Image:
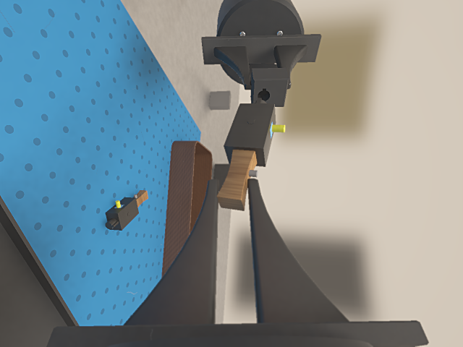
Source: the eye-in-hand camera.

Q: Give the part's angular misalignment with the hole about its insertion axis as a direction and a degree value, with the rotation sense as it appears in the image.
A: anticlockwise 10 deg
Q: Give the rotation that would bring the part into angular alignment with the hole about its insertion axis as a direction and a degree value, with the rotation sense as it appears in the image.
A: clockwise 10 deg
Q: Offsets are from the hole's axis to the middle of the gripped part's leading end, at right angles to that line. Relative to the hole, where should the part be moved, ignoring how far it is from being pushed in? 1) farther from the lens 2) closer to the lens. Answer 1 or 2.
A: 1
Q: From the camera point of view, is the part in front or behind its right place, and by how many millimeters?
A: In front, 9.9 mm
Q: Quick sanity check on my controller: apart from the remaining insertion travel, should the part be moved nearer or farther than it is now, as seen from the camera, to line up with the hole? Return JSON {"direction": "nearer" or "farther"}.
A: {"direction": "farther"}
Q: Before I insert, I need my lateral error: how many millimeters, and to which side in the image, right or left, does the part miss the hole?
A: 3.1 mm, left
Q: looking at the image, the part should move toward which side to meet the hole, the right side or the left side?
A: the right side
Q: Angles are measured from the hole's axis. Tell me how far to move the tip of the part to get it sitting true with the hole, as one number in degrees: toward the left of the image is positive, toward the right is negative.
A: 16°
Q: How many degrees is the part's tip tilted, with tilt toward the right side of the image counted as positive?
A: 16°
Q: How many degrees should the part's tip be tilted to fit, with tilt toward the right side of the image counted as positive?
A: -16°
